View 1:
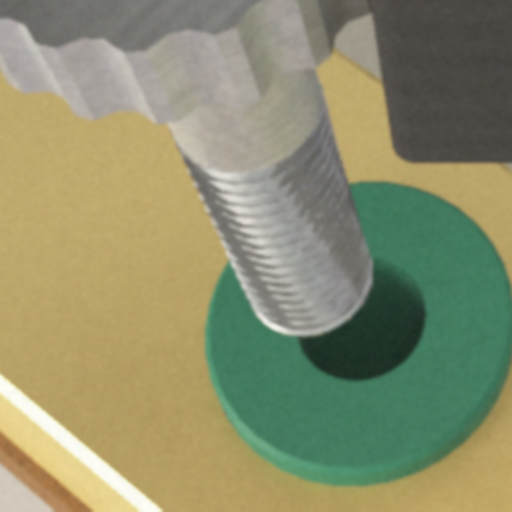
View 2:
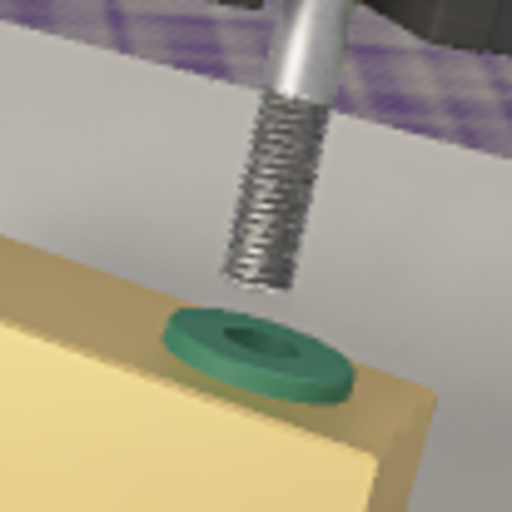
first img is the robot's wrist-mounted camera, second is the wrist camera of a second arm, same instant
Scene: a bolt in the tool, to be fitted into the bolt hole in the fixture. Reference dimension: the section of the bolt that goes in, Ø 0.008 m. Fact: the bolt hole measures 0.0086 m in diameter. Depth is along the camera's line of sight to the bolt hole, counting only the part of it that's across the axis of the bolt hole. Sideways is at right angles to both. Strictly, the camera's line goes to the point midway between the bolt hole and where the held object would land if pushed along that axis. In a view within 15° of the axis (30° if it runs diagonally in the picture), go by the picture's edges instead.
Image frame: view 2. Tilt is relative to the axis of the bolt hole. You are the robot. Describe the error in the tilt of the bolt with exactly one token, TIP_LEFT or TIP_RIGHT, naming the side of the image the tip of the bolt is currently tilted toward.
TIP_RIGHT
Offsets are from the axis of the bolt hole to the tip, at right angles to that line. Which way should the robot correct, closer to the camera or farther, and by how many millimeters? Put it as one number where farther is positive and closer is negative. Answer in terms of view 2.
+1.2 mm
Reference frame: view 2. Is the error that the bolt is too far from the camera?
No
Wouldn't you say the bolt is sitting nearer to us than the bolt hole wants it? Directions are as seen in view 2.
Yes
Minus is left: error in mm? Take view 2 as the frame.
-2.2 mm
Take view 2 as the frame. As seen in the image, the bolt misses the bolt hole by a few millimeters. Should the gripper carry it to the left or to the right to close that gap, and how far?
To the right, 2.2 mm
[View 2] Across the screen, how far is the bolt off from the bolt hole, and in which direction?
2.2 mm to the left
